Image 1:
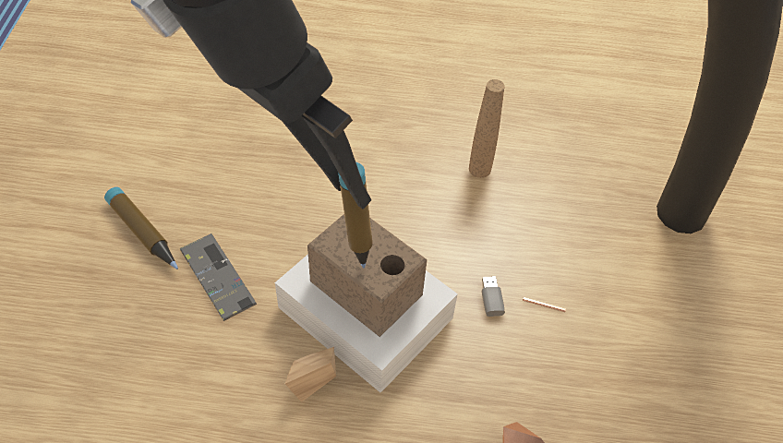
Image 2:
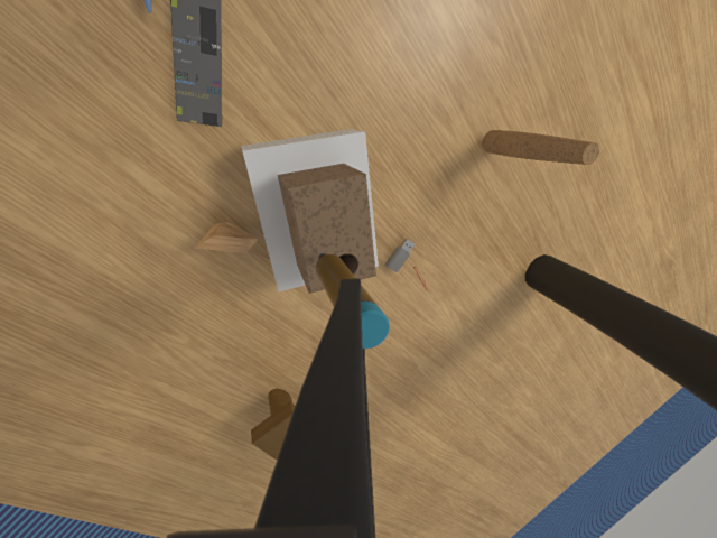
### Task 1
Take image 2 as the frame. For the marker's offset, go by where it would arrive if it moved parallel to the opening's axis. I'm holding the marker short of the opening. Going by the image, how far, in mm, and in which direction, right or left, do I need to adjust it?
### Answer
18.7 mm, right
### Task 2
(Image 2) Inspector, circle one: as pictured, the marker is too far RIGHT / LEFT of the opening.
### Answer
Left
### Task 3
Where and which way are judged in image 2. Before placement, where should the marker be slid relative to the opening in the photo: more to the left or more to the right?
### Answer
It should be slid more to the right.
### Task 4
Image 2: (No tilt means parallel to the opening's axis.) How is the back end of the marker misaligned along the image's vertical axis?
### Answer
Tilted up
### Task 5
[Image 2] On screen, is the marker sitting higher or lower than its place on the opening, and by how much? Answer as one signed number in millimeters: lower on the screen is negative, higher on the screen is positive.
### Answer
+12.1 mm
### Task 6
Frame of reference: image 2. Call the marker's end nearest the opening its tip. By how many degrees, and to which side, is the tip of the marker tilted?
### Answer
2° to the right
